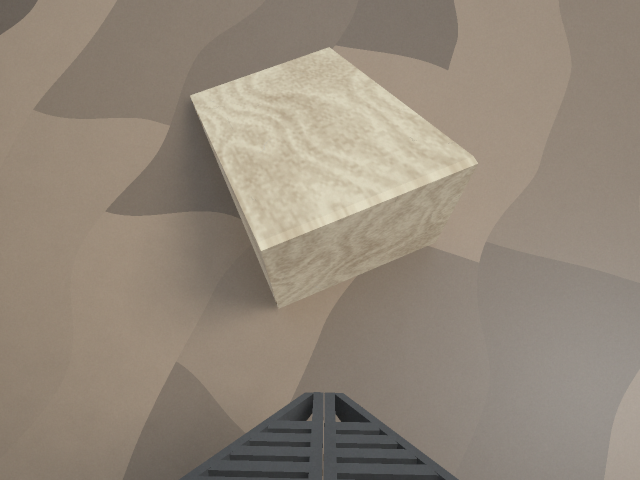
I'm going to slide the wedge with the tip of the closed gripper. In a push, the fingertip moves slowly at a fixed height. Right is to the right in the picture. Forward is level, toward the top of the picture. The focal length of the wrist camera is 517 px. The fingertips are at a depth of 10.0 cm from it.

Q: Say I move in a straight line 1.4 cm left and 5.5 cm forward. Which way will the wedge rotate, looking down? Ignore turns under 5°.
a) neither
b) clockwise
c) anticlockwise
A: b

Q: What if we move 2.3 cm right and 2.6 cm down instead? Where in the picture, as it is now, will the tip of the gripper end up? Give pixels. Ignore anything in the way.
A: [420, 411]
